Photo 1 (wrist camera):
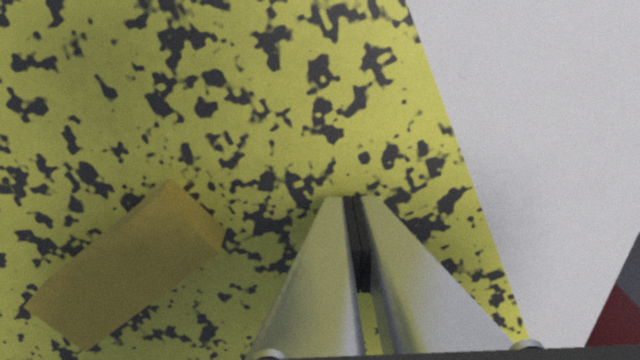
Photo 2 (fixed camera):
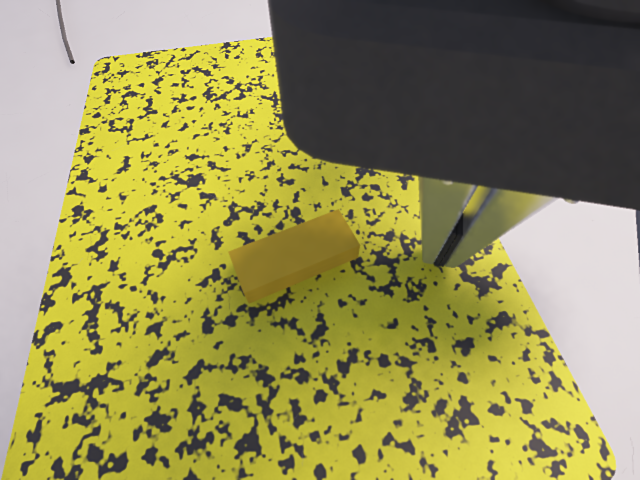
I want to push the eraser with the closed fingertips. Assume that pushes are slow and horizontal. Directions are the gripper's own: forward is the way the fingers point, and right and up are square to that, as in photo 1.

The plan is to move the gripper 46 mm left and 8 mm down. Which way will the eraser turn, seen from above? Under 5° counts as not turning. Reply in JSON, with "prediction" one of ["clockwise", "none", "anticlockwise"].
{"prediction": "none"}
